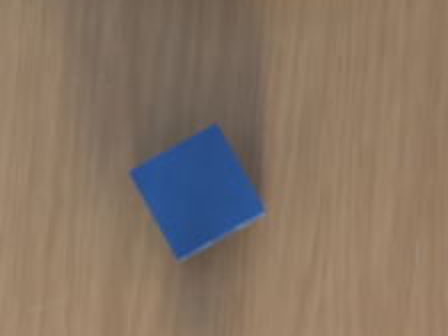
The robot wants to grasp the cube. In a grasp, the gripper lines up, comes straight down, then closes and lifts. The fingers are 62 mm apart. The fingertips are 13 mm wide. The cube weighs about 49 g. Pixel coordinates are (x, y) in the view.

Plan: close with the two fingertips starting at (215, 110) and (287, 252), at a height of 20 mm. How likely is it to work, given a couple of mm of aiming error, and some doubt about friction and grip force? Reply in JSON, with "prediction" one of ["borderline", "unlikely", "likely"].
{"prediction": "likely"}
